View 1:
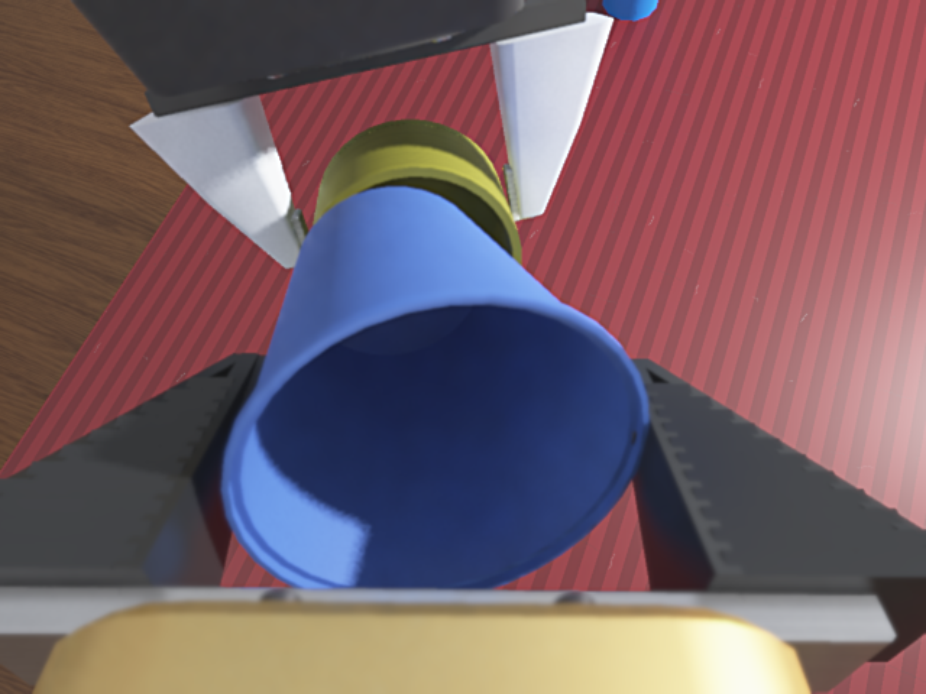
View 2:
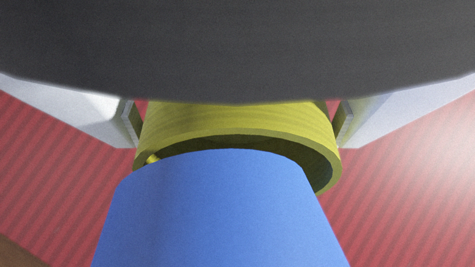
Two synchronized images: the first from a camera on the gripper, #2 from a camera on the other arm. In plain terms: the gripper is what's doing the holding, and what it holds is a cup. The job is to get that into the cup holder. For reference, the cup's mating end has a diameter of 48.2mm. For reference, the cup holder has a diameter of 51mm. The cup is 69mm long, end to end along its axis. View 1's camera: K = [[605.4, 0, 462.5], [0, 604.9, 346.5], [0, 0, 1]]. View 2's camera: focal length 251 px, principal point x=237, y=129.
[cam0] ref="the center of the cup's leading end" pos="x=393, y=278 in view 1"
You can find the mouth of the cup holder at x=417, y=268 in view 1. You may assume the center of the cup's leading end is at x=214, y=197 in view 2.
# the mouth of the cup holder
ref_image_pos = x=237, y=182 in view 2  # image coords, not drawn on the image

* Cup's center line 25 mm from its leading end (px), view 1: x=408, y=332
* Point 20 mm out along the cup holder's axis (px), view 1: x=421, y=314
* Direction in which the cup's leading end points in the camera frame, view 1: [-0.22, -0.57, 0.79]
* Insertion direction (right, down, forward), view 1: [-0.11, -0.63, 0.77]
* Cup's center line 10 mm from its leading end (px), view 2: x=217, y=237
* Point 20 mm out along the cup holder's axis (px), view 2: x=237, y=263
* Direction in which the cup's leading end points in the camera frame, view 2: [-0.13, -0.80, 0.58]
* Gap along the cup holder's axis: 5 mm
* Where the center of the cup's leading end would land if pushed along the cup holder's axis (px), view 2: x=215, y=180
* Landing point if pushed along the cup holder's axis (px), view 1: x=393, y=269

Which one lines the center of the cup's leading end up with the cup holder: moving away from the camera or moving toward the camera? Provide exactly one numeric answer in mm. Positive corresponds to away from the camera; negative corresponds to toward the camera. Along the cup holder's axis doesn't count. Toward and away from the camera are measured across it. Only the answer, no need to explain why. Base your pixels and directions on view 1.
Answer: 0

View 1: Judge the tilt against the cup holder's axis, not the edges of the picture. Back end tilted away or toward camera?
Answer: toward

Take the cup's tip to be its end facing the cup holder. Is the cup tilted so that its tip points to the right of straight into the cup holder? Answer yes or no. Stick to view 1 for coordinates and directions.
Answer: no

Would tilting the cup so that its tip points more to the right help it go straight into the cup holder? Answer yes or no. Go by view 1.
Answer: yes

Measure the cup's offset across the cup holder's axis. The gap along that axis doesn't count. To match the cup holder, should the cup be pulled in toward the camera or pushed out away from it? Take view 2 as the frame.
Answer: Pushed out

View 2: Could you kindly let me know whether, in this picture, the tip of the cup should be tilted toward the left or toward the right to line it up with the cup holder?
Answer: The tip should be tilted toward the right.

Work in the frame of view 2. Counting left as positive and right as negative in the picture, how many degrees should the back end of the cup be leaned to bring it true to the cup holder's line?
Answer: 7.4°
